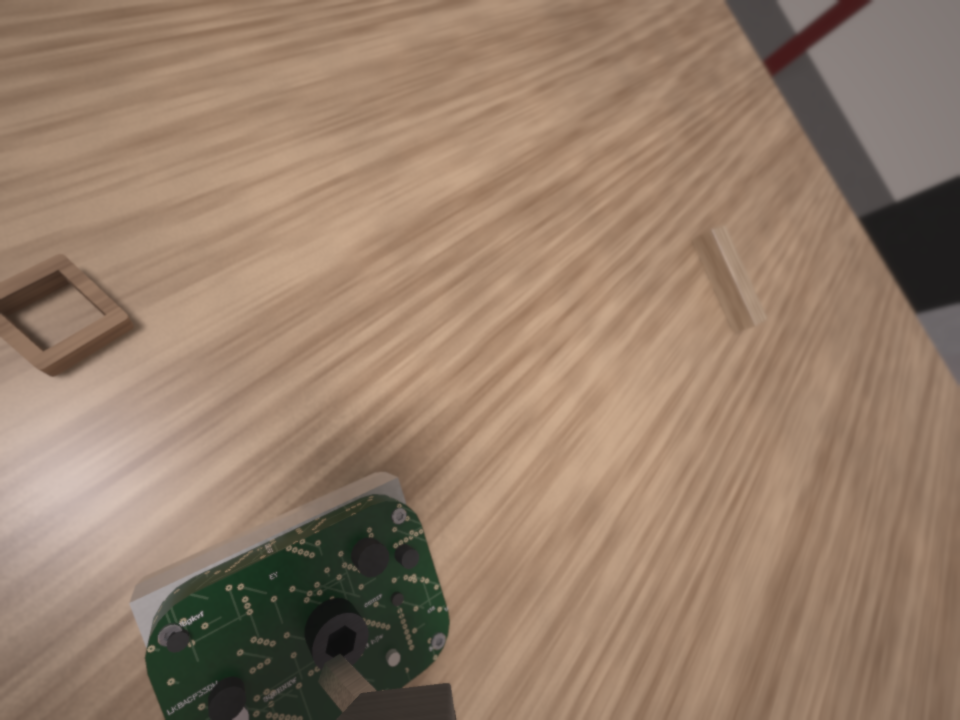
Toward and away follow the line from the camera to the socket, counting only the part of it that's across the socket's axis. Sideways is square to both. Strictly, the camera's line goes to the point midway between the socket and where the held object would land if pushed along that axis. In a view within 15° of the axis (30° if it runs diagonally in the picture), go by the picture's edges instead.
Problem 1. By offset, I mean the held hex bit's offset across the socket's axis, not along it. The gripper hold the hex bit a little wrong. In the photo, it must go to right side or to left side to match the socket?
Right side
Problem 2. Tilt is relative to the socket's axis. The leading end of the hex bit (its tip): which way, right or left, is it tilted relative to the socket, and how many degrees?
Left, 9°
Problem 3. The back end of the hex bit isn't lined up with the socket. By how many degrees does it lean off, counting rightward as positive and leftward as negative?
+9°
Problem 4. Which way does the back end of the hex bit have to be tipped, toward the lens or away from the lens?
Toward the lens
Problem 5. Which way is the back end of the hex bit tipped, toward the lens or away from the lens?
Away from the lens
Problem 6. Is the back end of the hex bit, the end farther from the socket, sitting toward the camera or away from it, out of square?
Away from it
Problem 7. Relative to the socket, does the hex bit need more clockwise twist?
No.
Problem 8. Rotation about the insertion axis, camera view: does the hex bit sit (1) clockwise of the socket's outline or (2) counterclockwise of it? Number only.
1
